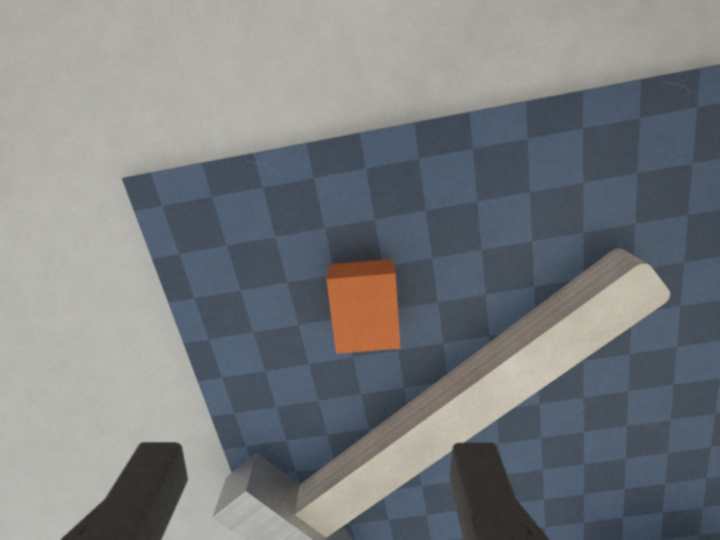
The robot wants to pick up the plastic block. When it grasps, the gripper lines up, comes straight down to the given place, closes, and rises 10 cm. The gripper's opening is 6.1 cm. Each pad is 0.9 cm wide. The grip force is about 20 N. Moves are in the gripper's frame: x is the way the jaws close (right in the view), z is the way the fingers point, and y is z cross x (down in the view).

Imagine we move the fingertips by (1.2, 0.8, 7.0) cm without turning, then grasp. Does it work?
No

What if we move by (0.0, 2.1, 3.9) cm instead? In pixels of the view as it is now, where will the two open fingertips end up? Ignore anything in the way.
(238, 420) and (423, 420)

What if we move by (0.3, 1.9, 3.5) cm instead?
(244, 424) and (437, 424)

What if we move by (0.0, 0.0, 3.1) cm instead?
(224, 381) and (431, 381)
